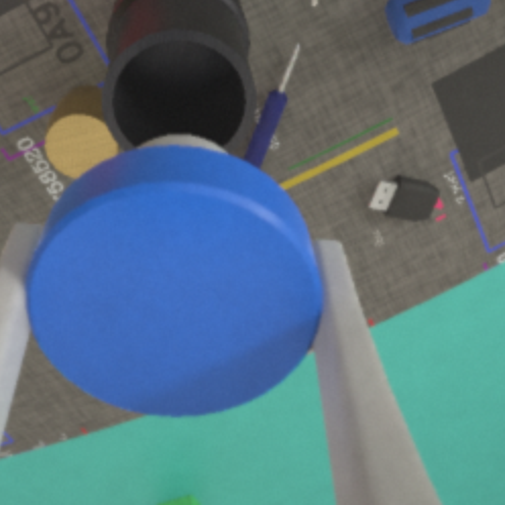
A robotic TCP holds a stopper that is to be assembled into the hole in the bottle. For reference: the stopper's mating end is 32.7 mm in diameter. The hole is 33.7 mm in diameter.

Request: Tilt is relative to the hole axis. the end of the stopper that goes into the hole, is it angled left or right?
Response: right

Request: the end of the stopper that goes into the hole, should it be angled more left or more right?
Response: left

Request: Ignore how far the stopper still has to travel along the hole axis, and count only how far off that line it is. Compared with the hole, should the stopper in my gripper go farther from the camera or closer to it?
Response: It should go closer to the camera.

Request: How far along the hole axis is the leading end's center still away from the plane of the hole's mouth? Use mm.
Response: 41.8 mm

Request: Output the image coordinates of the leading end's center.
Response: [179, 194]

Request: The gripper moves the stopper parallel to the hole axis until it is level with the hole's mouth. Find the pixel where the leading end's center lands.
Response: [178, 109]

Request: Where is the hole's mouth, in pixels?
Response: [179, 103]

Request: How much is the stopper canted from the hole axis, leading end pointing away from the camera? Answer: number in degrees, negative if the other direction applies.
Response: 3.4

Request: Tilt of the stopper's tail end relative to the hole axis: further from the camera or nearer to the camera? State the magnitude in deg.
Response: nearer, 3.4°

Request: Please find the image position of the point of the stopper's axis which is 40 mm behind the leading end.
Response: [173, 314]

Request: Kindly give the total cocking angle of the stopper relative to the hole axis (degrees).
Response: 3.9°
